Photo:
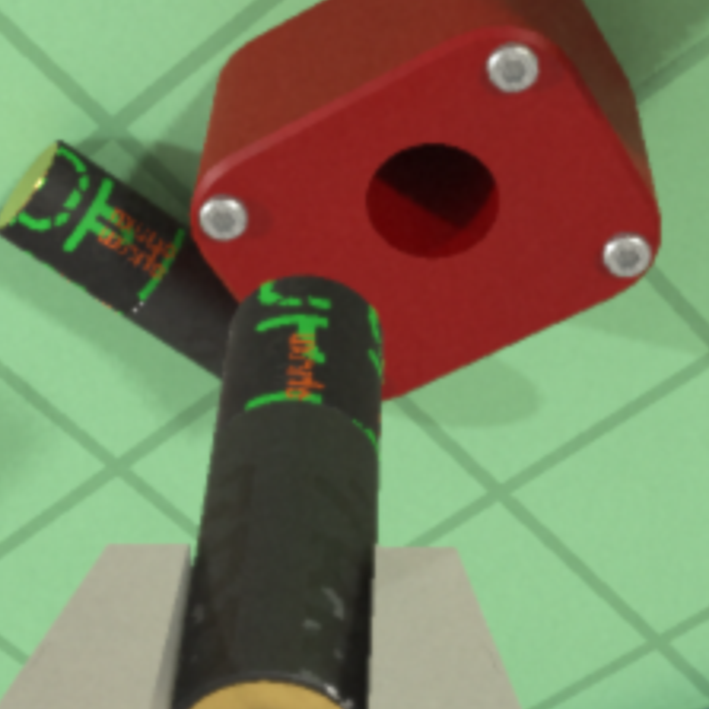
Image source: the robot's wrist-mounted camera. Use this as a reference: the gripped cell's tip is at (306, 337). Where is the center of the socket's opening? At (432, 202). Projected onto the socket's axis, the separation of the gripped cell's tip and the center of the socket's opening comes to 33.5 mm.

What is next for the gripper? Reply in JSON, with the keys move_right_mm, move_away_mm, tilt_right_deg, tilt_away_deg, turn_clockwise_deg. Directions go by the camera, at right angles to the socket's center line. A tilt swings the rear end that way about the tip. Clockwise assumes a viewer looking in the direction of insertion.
{"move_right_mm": 12.2, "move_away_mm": 4.7, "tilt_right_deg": 0, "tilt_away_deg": 0, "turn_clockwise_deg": 0}
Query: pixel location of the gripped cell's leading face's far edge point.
(306, 398)
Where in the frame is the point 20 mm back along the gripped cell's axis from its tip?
(294, 474)
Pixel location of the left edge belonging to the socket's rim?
(365, 199)
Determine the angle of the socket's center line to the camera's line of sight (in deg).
31
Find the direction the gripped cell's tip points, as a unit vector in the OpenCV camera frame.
[0.01, -0.57, 0.82]
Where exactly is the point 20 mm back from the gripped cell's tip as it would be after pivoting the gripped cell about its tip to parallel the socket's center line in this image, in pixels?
(294, 474)
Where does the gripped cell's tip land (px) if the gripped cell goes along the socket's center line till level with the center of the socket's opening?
(323, 160)
